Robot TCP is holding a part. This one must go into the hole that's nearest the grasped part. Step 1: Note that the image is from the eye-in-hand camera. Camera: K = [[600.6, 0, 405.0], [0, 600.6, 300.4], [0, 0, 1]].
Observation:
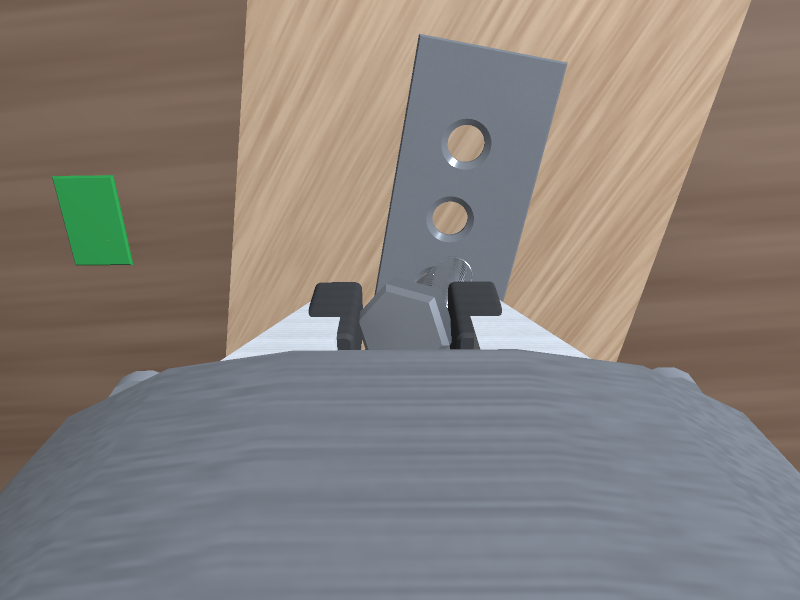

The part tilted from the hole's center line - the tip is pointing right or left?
Right

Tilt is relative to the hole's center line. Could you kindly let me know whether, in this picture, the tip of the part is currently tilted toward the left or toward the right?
The tip is tilted toward the right.

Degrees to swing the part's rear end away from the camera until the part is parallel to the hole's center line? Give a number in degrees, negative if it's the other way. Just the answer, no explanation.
10

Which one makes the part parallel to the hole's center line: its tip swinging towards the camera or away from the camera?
Towards

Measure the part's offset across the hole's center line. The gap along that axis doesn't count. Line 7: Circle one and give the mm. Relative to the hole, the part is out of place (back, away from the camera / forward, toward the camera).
Back, away from the camera, 4.1 mm

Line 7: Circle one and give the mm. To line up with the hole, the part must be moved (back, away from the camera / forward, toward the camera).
Forward, toward the camera, 4.1 mm

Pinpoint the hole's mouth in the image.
x=450, y=219

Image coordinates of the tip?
x=454, y=275

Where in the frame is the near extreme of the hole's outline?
x=448, y=202

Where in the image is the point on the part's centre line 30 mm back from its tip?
x=415, y=315

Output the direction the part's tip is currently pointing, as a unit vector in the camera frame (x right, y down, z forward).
[0.27, -0.25, 0.93]

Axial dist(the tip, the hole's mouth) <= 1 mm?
No

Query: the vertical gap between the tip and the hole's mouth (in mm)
25.2 mm

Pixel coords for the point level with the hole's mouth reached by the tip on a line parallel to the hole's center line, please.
x=451, y=236
